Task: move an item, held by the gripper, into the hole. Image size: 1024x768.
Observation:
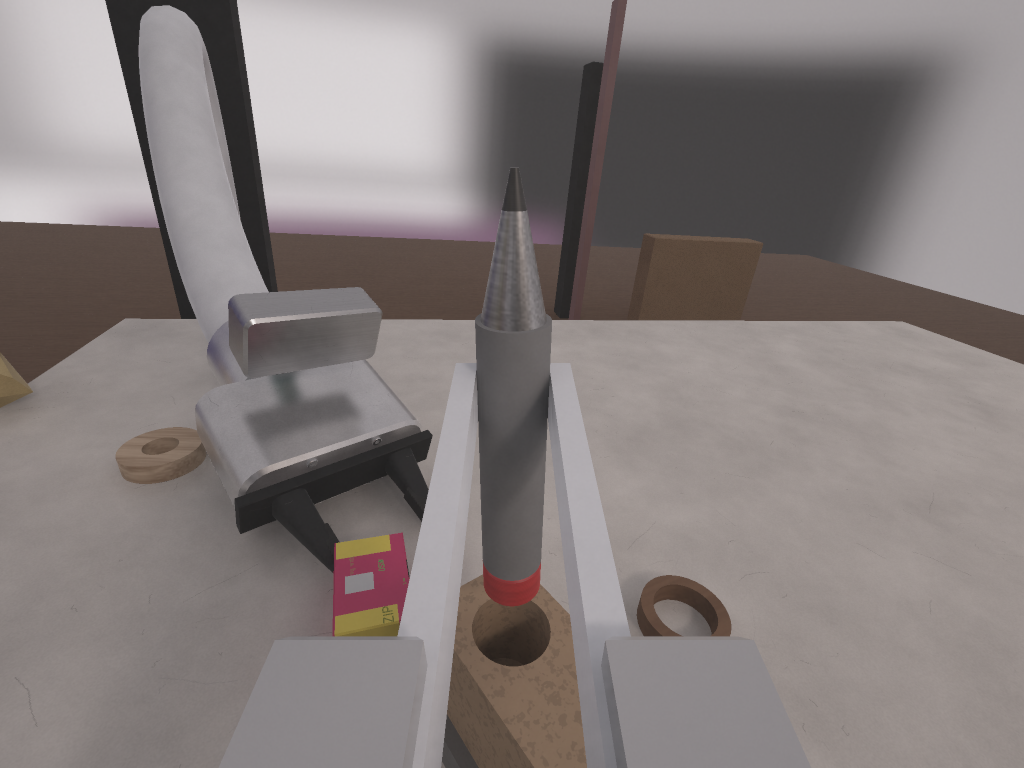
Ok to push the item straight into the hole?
No. Tilt the item's upper end 4° right, pivoting on its leading end. Then push it straight in.

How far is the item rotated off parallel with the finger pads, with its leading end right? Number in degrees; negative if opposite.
0
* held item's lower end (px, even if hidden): (511, 584)
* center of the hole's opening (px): (511, 628)
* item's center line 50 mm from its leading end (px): (512, 438)
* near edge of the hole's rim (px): (507, 666)
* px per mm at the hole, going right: 3.3
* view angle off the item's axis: 40°
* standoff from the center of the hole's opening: 1.8 cm
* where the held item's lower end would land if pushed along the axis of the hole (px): (507, 625)
